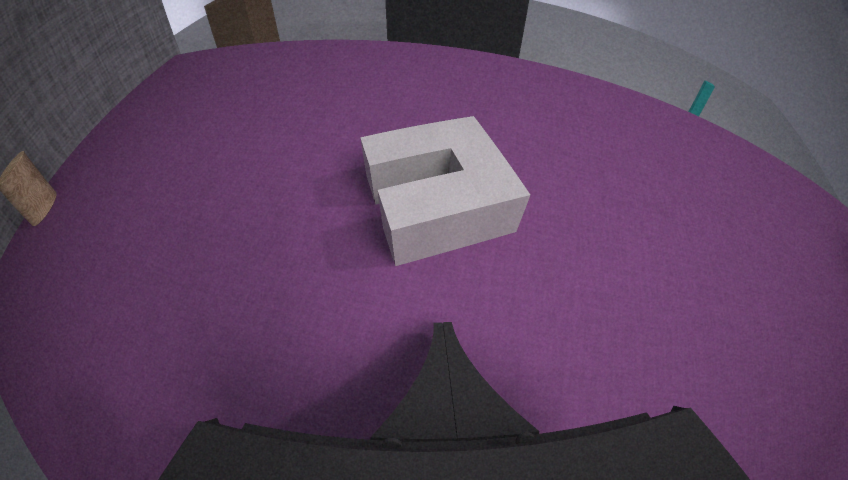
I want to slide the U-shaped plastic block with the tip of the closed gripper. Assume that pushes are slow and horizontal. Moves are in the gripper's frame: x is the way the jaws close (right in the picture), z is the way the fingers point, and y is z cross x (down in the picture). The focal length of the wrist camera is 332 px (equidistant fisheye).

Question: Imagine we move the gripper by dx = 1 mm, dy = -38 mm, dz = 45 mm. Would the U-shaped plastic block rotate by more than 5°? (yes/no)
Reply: no

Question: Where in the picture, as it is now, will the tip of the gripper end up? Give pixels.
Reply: [441, 227]

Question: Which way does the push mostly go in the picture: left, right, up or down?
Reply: up

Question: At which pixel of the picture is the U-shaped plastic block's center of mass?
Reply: [442, 182]

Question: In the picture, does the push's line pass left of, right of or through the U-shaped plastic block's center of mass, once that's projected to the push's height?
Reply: Through it

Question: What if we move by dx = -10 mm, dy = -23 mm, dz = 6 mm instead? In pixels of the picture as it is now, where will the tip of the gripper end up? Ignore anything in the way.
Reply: [420, 282]

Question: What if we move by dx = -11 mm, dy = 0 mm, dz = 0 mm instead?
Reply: [418, 332]

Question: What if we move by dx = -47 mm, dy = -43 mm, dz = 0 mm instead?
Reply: [331, 241]

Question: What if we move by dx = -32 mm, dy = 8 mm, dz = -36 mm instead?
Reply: [363, 396]
